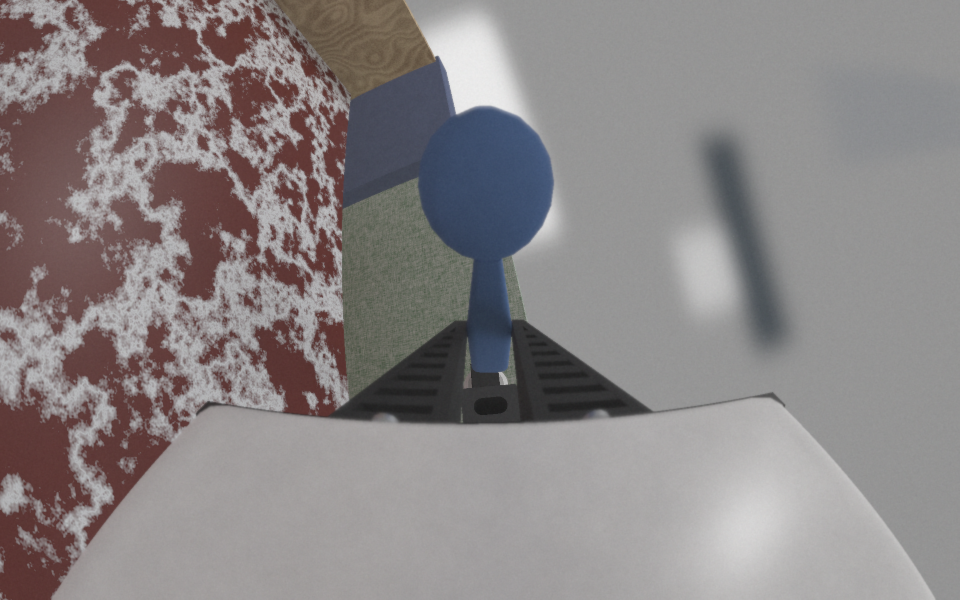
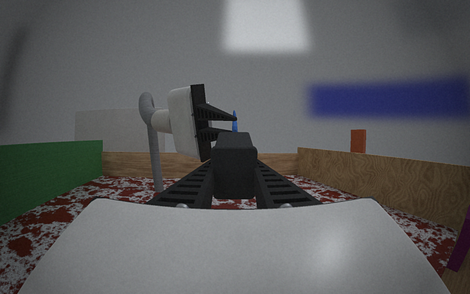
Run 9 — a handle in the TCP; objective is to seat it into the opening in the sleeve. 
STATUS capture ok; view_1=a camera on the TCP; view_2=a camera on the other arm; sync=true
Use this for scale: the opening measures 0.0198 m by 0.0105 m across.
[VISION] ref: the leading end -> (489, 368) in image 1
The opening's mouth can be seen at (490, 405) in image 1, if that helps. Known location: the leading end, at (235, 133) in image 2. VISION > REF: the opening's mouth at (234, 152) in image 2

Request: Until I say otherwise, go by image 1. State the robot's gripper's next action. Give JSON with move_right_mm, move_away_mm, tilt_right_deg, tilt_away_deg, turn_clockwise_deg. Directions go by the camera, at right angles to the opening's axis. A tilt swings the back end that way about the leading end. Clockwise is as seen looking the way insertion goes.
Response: {"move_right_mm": 0.1, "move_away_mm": -1.2, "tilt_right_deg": 0, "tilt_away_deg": 0, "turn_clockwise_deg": -5}
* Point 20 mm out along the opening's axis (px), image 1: (490, 395)
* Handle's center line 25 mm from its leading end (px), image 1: (489, 344)
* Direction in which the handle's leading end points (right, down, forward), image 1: [0.04, 0.53, 0.85]
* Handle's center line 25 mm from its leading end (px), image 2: (235, 128)
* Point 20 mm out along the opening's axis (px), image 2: (234, 144)
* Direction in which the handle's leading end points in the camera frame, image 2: [0.00, 0.34, -0.94]
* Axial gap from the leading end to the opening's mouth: 57.3 mm
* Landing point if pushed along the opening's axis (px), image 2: (235, 152)
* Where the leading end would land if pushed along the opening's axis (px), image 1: (490, 403)
